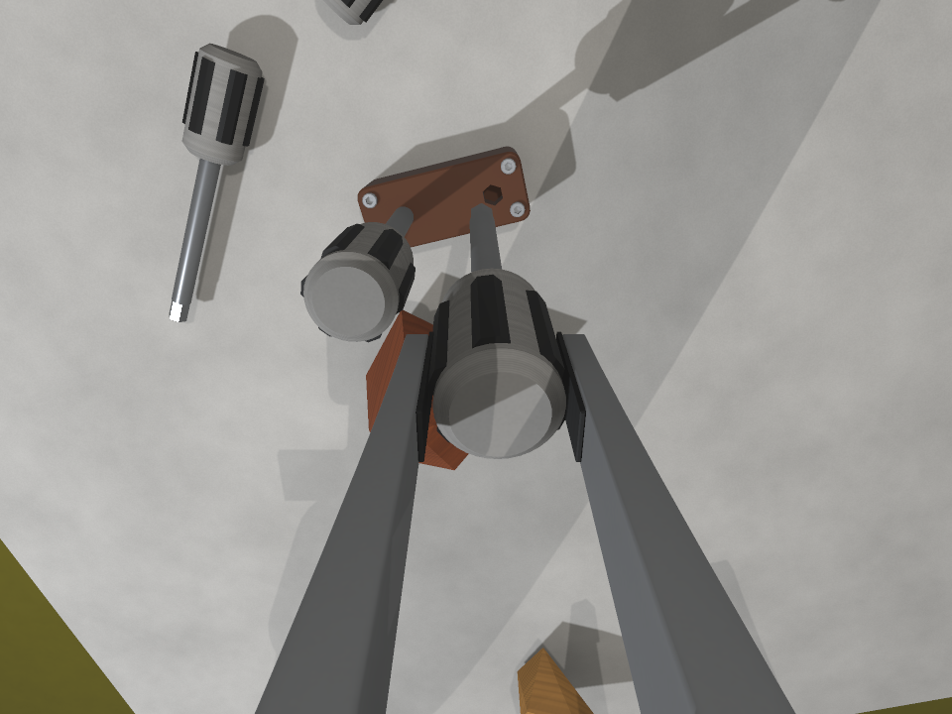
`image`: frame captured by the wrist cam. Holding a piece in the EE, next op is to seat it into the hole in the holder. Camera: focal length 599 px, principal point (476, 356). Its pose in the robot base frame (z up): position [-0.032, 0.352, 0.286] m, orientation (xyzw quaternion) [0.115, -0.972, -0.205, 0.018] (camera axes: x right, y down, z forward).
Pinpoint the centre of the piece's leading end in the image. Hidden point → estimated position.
(481, 214)
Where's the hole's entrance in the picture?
(492, 195)
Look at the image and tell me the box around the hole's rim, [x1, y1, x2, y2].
[482, 184, 502, 205]
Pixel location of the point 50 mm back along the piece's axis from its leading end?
(486, 265)
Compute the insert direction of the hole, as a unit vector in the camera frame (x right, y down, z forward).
[0.01, -0.40, 0.92]
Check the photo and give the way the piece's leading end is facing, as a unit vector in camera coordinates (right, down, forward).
[-0.02, -0.50, 0.87]
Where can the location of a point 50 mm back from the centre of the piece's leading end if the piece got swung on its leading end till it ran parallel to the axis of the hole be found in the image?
(480, 247)
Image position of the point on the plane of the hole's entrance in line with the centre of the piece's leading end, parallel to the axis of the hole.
(481, 196)
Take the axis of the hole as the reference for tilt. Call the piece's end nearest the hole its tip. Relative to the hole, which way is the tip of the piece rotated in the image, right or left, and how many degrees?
Left, 2 degrees
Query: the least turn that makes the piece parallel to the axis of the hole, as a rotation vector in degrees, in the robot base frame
[5, 3, 0]
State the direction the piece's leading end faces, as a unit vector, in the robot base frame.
[0.05, -0.09, -0.99]
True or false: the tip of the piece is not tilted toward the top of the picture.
False
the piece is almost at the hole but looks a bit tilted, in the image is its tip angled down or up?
its tip is angled up.
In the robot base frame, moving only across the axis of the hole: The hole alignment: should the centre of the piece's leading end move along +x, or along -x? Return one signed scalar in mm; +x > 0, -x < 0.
-4
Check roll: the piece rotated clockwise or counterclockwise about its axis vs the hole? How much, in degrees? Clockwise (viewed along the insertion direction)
Clockwise, 14 degrees
